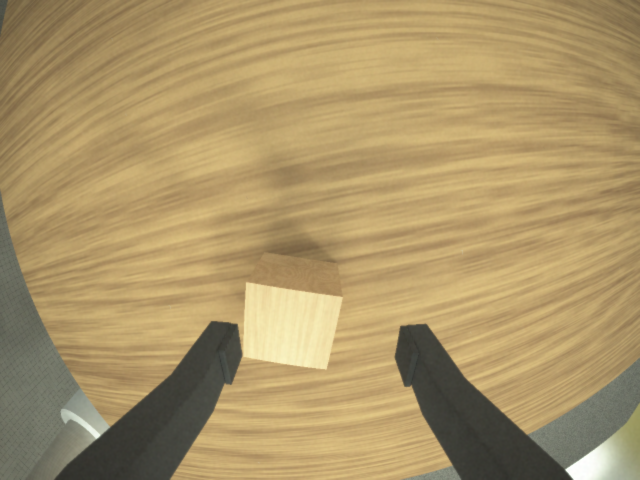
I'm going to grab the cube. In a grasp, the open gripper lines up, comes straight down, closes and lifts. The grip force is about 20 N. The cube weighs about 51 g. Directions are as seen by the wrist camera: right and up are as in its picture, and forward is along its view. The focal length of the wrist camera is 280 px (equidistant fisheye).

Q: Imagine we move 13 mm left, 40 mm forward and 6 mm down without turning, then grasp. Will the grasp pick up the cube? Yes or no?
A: Yes

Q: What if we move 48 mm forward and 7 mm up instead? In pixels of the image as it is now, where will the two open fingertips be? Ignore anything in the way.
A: (265, 294) and (372, 295)

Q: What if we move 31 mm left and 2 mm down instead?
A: (166, 337) and (309, 350)

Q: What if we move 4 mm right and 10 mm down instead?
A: (253, 366) and (405, 367)

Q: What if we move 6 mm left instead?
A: (224, 338) and (380, 342)

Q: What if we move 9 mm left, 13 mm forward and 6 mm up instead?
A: (227, 312) and (366, 316)

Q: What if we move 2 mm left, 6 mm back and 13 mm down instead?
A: (233, 380) and (393, 383)
